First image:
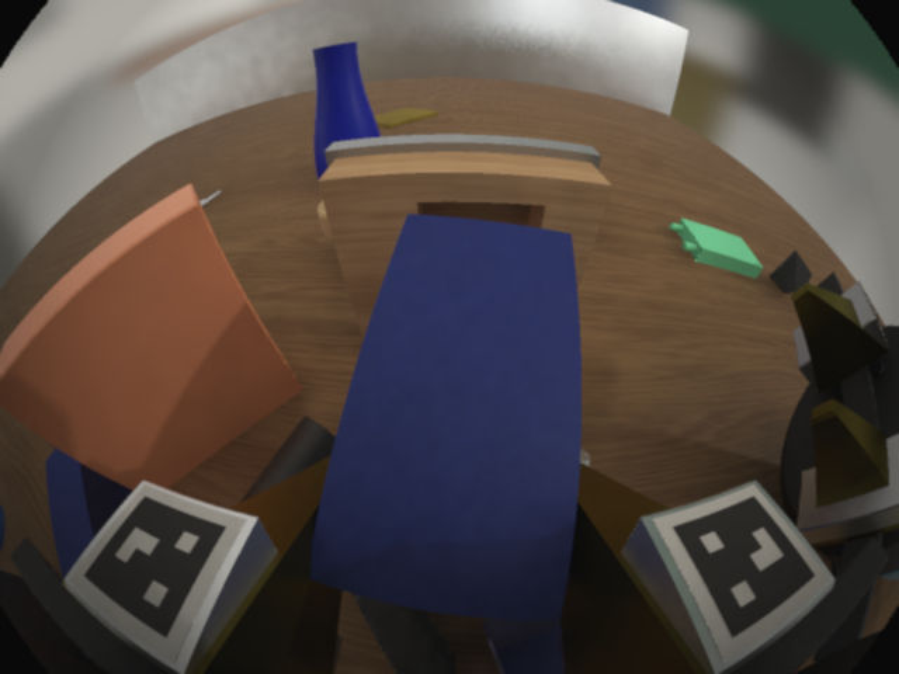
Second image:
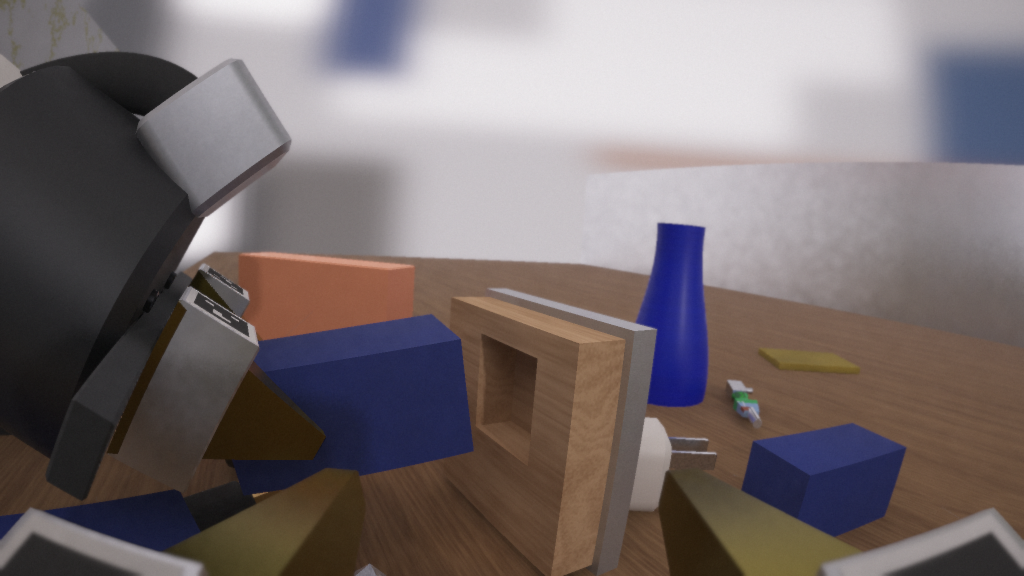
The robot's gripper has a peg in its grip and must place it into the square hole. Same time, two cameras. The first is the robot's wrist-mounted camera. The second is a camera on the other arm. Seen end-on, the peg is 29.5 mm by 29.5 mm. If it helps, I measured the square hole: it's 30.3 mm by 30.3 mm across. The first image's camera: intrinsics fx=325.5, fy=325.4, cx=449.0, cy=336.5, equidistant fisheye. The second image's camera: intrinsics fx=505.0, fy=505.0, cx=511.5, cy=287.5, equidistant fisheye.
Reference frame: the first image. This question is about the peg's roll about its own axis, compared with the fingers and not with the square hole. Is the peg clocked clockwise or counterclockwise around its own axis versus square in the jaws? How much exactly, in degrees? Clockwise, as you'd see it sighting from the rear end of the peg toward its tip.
0.8° counterclockwise
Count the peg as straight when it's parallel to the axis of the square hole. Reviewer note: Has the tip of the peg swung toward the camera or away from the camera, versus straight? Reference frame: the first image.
The tip has swung 8.2° toward the camera.
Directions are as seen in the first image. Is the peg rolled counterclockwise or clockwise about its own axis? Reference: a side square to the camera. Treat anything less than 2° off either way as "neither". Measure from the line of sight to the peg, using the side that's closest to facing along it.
neither
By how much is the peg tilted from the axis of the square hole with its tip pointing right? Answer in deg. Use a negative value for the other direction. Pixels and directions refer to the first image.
10.5
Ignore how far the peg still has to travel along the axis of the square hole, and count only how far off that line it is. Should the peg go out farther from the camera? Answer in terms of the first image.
Yes
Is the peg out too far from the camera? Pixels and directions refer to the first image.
No
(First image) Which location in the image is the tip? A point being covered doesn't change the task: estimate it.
[483, 274]
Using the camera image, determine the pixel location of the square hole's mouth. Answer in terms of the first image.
[478, 253]
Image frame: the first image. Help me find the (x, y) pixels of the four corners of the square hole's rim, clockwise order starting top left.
[417, 202], [545, 205], [526, 295], [423, 294]
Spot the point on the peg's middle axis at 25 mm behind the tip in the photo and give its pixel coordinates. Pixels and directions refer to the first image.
[468, 386]
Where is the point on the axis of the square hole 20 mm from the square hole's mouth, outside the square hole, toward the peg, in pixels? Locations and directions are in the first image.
[484, 308]
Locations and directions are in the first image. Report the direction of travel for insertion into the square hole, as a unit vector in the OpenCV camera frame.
[0.00, -0.78, 0.62]
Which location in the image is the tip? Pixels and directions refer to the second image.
[450, 378]
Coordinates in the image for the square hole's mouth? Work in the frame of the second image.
[503, 396]
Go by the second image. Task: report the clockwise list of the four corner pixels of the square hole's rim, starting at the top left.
[481, 333], [537, 358], [527, 466], [475, 426]
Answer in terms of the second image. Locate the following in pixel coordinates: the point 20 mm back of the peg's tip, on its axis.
[376, 392]
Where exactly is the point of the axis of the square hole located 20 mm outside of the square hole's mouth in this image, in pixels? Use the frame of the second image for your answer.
[437, 403]
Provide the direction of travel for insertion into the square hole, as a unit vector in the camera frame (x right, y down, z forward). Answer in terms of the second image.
[0.85, 0.00, 0.52]
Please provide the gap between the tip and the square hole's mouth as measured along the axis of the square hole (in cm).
1.6
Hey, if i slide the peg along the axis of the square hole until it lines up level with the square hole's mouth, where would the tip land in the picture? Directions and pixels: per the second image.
[503, 373]
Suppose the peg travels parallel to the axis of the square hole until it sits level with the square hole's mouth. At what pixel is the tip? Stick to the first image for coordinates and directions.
[478, 232]
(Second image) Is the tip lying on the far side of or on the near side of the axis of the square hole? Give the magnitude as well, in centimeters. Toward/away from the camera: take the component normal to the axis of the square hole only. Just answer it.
0.2 cm to the near side
